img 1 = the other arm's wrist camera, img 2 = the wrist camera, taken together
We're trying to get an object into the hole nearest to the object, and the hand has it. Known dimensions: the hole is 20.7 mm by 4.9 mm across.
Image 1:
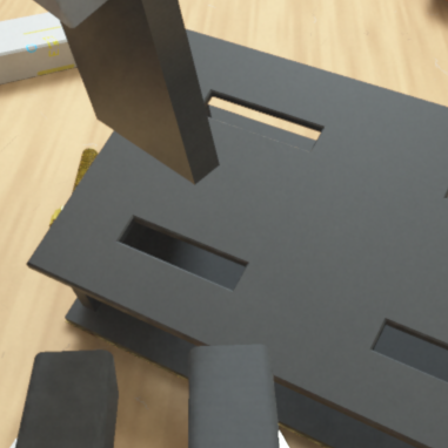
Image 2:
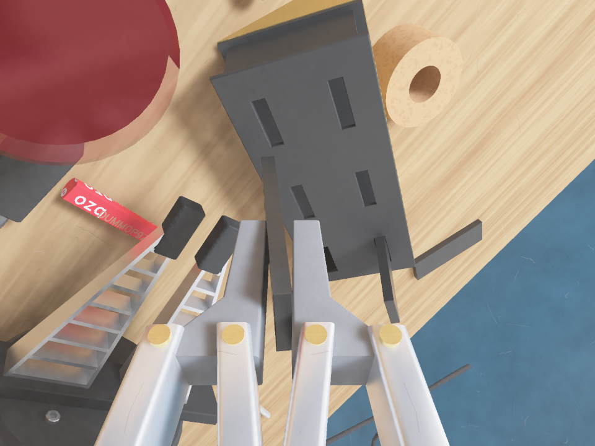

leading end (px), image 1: (155, 142)
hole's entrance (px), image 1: (180, 251)
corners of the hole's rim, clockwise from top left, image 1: (133, 216), (247, 263), (232, 289), (117, 241)
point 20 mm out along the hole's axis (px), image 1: (156, 184)
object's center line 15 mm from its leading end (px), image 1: (125, 48)
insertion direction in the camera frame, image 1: [0.21, 0.46, 0.86]
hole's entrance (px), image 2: (268, 124)
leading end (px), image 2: (269, 183)
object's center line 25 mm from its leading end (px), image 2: (274, 233)
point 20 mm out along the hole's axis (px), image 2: (265, 161)
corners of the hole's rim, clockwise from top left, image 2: (250, 102), (264, 98), (283, 144), (271, 147)
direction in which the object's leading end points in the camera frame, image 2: [-0.11, -0.62, 0.78]
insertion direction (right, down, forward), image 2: [0.00, -0.75, 0.66]
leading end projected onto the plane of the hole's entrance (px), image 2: (272, 126)
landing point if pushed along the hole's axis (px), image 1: (191, 248)
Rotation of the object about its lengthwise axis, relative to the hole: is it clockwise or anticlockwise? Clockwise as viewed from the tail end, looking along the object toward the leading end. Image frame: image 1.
clockwise
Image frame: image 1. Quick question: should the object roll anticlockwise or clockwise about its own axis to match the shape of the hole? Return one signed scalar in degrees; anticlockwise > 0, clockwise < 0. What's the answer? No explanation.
+17.3
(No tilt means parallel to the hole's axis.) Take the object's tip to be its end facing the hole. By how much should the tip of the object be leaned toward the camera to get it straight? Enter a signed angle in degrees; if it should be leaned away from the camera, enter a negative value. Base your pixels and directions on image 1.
-11.9°
